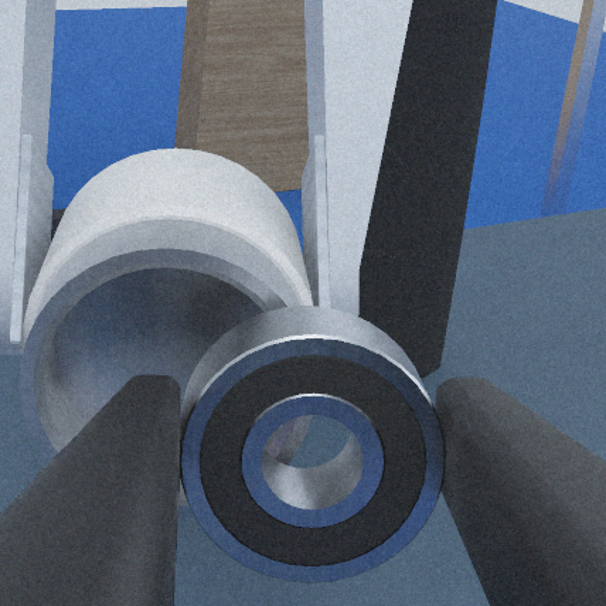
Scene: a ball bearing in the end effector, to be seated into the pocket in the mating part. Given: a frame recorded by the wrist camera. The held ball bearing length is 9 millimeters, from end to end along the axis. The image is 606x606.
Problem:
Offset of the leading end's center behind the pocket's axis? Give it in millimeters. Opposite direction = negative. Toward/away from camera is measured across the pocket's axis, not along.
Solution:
3.8
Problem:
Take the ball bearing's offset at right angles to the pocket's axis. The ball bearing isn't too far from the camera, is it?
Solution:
Yes, it is.
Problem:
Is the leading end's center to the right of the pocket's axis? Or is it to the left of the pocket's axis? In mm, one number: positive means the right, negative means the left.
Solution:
16.1
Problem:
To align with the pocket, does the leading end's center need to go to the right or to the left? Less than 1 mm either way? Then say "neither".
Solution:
left
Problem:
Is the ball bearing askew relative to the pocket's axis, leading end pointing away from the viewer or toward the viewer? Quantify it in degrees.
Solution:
away, 4°
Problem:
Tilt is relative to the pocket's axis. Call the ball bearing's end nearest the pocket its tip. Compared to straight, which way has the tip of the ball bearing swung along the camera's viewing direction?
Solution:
Away from the camera
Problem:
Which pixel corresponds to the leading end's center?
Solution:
[304, 424]
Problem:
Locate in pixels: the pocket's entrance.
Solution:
[166, 387]
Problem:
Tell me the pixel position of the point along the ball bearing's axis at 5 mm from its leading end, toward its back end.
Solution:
[308, 444]
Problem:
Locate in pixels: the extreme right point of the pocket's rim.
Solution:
[291, 383]
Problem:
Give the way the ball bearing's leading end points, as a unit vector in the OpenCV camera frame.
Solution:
[0.02, -0.17, 0.99]
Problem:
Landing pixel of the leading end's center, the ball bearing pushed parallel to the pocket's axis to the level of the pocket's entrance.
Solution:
[302, 412]
